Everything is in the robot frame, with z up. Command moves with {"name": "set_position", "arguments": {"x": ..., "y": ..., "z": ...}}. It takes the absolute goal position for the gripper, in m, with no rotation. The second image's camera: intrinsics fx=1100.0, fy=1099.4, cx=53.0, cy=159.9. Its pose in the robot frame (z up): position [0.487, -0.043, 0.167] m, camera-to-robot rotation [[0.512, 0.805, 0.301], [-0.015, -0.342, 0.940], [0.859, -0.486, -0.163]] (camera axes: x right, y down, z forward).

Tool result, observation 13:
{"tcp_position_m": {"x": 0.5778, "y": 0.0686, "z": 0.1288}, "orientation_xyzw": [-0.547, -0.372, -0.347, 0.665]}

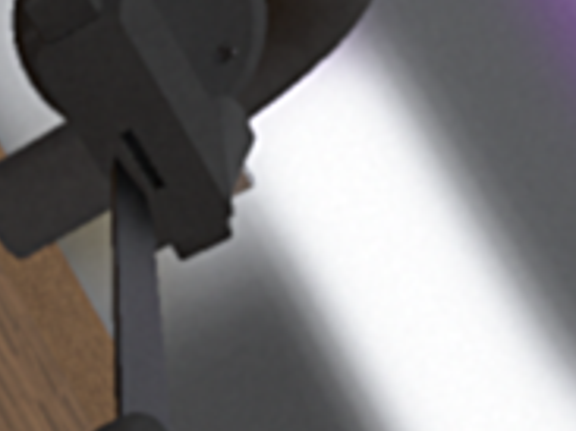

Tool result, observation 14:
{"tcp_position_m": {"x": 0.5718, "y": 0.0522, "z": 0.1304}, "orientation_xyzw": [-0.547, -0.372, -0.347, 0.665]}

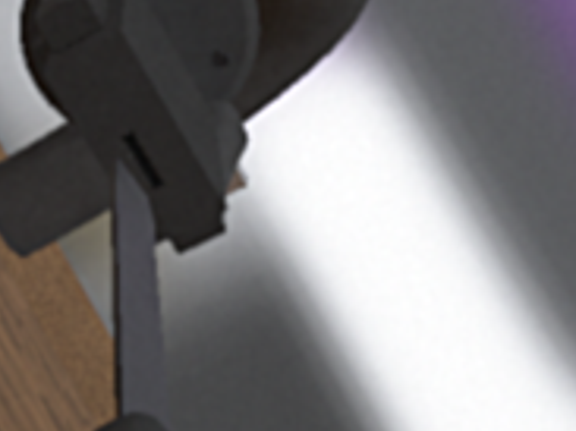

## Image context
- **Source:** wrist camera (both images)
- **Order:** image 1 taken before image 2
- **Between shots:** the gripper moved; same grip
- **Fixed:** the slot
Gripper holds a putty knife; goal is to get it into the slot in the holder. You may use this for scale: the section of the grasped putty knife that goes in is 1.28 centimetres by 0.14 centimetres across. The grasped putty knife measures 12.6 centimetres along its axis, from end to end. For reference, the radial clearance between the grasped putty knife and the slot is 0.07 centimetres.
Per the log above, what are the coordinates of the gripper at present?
{"x": 0.5718, "y": 0.0522, "z": 0.1304}
